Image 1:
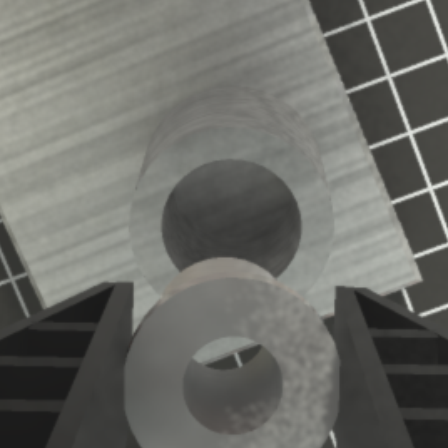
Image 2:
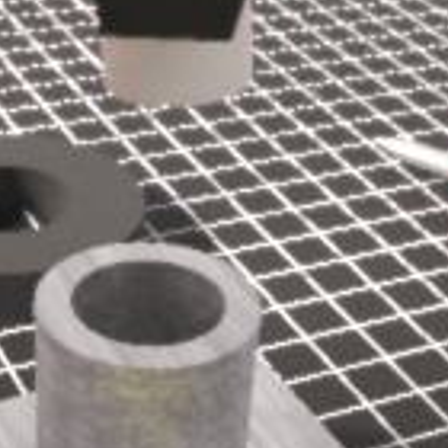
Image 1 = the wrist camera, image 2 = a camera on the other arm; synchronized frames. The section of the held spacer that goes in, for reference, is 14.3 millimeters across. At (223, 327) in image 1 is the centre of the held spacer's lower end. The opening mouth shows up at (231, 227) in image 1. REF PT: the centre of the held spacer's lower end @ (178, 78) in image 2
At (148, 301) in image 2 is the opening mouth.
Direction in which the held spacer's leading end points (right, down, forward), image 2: [0.04, 0.81, 0.58]
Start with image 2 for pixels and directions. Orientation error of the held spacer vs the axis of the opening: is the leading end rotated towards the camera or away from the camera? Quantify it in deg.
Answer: Towards, 3°
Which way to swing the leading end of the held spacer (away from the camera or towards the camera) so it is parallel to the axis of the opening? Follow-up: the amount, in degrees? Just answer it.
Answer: Away, 3°
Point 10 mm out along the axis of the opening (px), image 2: (152, 220)
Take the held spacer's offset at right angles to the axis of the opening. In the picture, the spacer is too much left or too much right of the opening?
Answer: Too much right
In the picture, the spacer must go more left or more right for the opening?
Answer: More left
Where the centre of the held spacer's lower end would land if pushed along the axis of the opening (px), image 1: (226, 241)
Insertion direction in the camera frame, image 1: [0.01, -0.17, 0.99]
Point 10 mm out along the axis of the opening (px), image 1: (230, 255)
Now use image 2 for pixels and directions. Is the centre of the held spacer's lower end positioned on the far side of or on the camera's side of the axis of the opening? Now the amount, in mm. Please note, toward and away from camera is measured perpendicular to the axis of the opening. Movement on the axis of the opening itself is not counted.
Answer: Camera's side, 0.4 mm
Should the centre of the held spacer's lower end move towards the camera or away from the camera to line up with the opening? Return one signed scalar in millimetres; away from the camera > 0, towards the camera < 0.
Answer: 0.4
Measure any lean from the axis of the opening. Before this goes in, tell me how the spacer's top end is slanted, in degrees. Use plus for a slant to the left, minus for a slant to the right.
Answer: +6°
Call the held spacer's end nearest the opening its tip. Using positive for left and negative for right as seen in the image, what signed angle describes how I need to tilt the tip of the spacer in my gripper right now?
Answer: 6°
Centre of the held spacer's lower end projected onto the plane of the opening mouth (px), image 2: (165, 304)
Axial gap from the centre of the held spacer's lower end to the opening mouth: 25.9 mm
